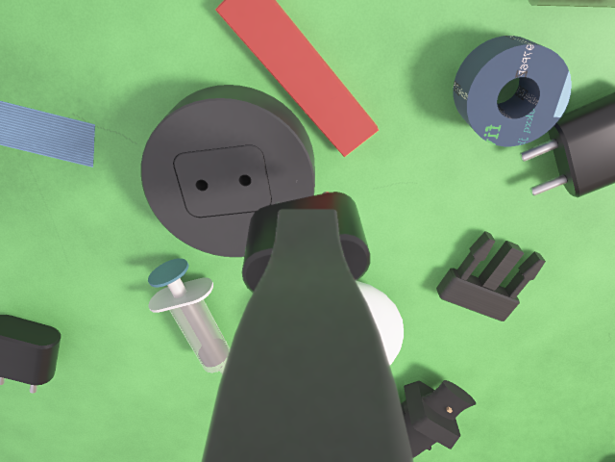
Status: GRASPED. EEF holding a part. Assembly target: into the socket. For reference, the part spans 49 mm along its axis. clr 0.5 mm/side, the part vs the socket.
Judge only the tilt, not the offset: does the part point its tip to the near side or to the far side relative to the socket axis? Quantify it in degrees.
far side, 2.7 degrees
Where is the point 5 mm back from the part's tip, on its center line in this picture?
(302, 206)
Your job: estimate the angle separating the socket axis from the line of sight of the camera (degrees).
26.8 degrees
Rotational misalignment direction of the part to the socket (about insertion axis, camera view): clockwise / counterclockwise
counterclockwise
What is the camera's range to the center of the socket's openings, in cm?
21.0 cm
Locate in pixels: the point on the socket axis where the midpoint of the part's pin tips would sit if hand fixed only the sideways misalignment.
(215, 204)
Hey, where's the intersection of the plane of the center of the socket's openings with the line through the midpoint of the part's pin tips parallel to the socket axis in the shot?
(303, 179)
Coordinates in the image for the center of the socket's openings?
(223, 182)
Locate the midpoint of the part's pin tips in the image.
(302, 201)
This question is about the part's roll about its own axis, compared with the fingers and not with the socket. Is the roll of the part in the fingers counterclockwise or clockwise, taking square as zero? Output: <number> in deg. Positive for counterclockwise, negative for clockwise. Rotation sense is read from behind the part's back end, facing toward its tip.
12.6
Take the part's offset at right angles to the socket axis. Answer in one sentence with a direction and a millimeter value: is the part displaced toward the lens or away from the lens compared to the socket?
It is displaced 10.0 mm toward the lens.
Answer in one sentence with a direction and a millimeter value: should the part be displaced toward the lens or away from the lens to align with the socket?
It should be displaced 10.0 mm away from the lens.
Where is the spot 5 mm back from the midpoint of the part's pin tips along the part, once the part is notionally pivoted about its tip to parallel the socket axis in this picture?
(302, 207)
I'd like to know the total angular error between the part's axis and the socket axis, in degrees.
3.2 degrees
